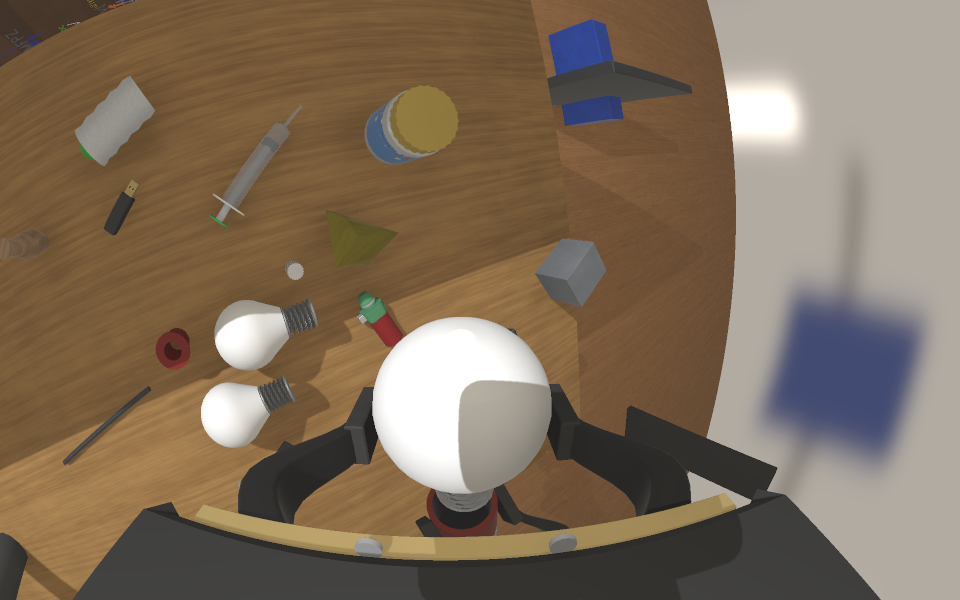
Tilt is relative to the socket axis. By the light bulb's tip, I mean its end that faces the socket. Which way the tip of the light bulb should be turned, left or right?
It should be turned to the right.

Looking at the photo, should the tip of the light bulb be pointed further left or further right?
It should be pointed further right.

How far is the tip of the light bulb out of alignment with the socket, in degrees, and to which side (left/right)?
3 degrees, left

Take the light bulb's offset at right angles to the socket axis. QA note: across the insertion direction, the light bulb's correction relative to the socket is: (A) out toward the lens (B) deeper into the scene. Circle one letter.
A

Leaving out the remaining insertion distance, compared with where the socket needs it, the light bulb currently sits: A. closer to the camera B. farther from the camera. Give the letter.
B

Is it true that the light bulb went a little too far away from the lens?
Yes

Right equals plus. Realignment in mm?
-2.0 mm

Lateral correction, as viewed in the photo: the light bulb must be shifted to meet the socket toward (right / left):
Left

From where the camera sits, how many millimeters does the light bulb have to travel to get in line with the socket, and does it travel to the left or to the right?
2.0 mm, to the left
